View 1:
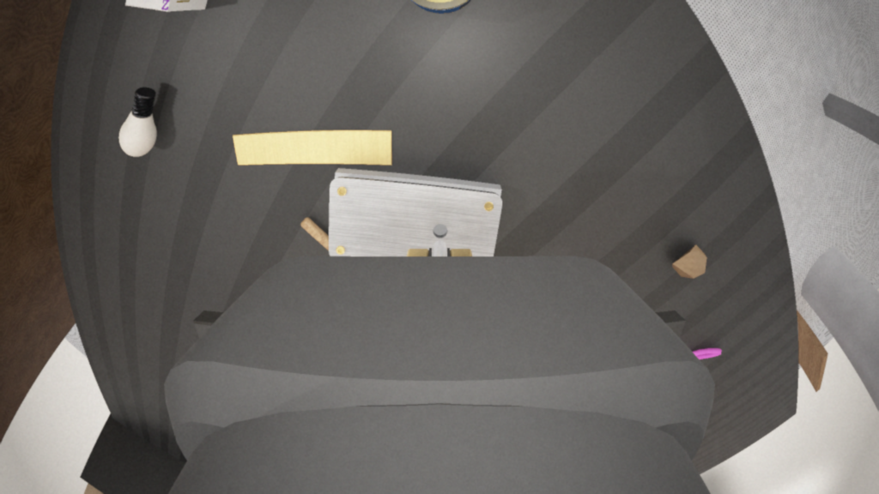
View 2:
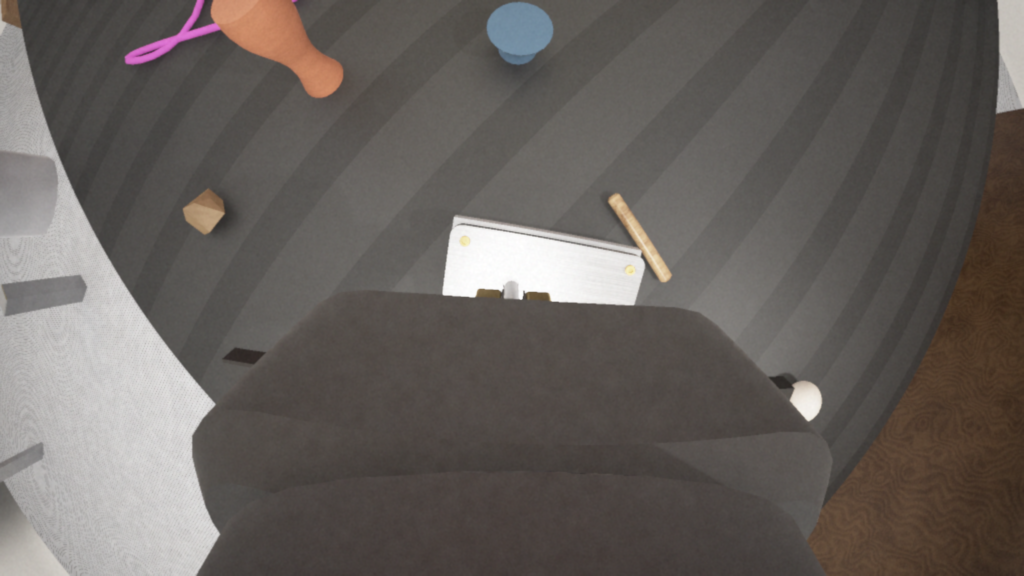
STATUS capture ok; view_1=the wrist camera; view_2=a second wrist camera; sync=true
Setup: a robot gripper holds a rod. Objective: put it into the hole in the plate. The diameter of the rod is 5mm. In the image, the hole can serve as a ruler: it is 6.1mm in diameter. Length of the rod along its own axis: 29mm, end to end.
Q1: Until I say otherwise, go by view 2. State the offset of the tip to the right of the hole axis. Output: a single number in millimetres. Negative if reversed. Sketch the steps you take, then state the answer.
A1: Tip at x=511, y=287, hole at x=510, y=284
Gap along the axis ≈ 11.1 mm
Pushed straight in, it lands at x=511, y=276
Its miss has a component of 0.8 px right
Scale that way ≈ 2.76 px/mm
Offset = 0.8 / 2.76 = 0.3 mm
Answer: +0.3
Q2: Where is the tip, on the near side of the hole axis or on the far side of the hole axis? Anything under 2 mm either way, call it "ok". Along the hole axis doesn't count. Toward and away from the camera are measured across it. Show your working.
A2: View 2: tip at x=511, y=287, hole at x=510, y=284
View 1: tip at x=439, y=246, hole at x=440, y=231
Let g be the gap along the axis, d the offset away from view 2's camera, and s the offset to the right in view 2
s ≈ 0.3 mm
In view 2 it looks 1.0 mm out along the axis: 0.34 g + 0.94 d = 1.0
In view 1 it looks 6.1 mm out along the axis: 0.3 g - 0.95 d + 0.04 s = 6.1
Solving: g = 11.0 mm, d = -2.9 mm
Answer: near side
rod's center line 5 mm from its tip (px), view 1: x=439, y=251
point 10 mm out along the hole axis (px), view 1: x=440, y=238
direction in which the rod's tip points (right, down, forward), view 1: [0.01, -0.35, 0.94]
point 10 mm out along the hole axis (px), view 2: x=510, y=294
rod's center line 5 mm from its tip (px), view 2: x=511, y=292
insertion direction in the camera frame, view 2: [0.00, -0.35, 0.94]
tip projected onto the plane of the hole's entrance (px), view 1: x=439, y=237
